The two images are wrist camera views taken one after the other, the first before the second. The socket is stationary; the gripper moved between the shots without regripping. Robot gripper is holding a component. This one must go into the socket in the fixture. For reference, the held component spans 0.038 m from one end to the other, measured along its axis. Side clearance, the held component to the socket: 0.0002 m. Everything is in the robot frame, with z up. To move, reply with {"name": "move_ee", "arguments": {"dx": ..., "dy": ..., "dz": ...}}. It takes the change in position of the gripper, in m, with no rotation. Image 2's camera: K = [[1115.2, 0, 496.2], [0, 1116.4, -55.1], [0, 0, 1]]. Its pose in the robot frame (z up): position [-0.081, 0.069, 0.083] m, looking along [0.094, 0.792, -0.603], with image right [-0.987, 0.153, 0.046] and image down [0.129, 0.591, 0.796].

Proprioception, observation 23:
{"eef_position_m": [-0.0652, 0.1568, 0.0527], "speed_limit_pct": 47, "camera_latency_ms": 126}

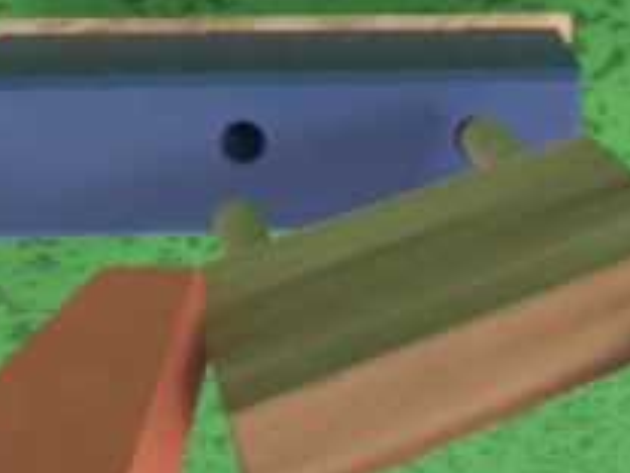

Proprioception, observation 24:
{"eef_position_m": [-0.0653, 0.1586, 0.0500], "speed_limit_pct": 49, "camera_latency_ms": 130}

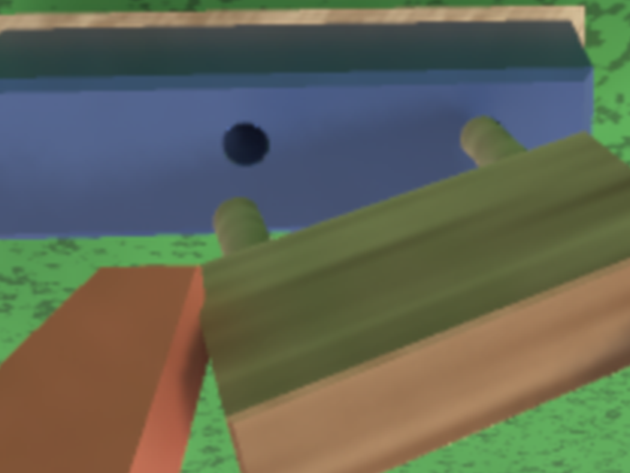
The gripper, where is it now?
[-0.0653, 0.1586, 0.0500]

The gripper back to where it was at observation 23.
{"name": "move_ee", "arguments": {"dx": 0.0001, "dy": -0.0018, "dz": 0.0027}}

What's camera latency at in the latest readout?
130 ms

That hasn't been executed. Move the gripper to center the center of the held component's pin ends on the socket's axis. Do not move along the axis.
{"name": "move_ee", "arguments": {"dx": 0.0000, "dy": -0.0001, "dz": -0.0001}}
